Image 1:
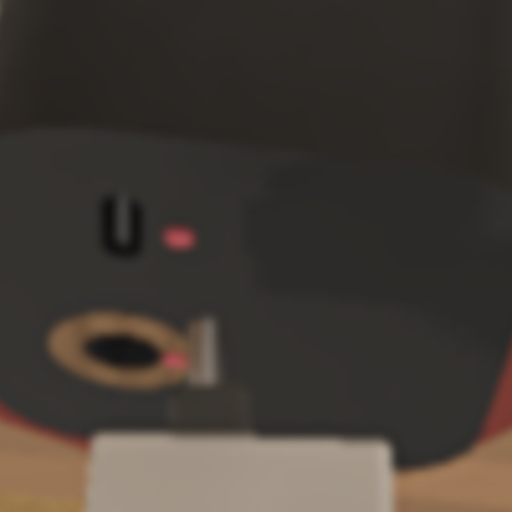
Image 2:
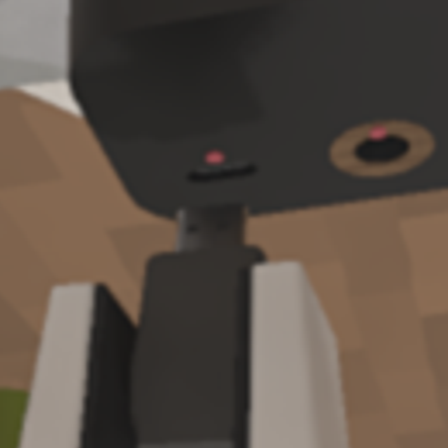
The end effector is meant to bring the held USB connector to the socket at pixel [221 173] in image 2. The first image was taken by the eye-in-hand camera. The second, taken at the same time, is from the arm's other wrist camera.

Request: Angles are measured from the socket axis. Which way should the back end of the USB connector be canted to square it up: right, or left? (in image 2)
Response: It should be canted right.

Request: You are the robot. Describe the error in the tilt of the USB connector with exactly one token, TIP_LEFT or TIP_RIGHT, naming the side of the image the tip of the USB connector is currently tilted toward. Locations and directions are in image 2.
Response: TIP_RIGHT

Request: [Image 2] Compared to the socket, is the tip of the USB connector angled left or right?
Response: Right.

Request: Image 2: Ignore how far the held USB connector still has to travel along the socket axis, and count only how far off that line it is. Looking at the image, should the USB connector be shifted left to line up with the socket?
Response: No

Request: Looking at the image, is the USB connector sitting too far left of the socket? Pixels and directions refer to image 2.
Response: Yes

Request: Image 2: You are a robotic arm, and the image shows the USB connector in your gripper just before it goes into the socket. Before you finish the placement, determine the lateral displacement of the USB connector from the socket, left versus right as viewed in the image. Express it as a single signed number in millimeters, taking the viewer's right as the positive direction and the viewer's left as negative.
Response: -1.3 mm

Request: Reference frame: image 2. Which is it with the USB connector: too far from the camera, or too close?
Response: Too close to the camera, 7.4 mm.

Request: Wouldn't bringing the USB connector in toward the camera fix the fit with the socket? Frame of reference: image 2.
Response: No

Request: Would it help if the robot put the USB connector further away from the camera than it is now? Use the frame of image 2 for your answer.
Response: Yes

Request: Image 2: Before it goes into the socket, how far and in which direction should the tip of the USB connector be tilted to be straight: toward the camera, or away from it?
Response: 8.0° toward the camera

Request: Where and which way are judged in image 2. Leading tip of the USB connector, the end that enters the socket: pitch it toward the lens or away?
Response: Toward the lens
